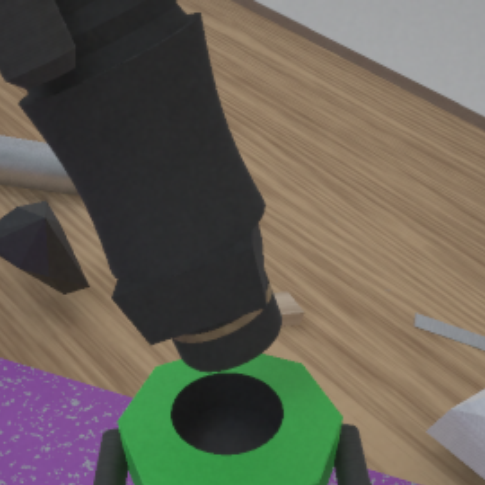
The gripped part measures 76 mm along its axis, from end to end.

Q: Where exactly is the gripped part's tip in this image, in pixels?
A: (232, 338)
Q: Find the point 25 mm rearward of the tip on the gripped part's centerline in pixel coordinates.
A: (184, 231)
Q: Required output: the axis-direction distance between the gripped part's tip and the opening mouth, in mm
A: 18.4 mm
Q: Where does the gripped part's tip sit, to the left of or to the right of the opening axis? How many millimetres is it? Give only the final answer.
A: right, 1.4 mm
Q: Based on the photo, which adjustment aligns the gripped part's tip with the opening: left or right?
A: left
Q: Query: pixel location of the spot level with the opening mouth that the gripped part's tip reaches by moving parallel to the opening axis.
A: (232, 399)
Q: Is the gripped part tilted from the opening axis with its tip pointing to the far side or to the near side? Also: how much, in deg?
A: near side, 8 deg
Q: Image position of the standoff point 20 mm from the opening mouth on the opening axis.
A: (225, 344)
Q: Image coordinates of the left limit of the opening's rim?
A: (170, 412)
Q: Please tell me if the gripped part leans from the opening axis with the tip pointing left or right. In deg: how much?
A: right, 20 deg
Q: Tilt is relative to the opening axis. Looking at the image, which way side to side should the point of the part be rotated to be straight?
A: Left
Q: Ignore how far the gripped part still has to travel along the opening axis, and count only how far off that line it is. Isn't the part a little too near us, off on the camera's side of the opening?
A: No
